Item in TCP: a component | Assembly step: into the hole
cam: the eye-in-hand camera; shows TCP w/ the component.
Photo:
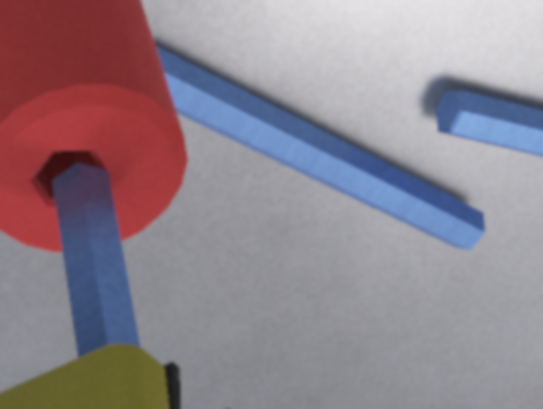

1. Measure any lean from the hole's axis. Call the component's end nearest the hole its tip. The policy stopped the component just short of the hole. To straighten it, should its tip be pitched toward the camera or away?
Its tip should be pitched toward the camera.
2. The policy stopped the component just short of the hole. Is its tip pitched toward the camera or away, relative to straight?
Its tip is pitched away from the camera.
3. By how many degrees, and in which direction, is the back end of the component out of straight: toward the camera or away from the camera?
3°, toward the camera
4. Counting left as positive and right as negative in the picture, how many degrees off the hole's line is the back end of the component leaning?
3°
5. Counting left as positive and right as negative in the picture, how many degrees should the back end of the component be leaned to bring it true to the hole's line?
-3°
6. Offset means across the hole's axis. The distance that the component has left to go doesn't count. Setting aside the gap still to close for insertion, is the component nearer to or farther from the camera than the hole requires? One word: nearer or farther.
farther
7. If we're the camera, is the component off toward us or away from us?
away from us
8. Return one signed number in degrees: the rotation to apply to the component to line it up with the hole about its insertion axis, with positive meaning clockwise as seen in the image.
-17
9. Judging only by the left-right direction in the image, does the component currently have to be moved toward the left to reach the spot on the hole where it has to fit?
Yes
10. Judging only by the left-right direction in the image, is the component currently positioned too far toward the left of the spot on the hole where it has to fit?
No
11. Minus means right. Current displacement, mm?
-0.8 mm
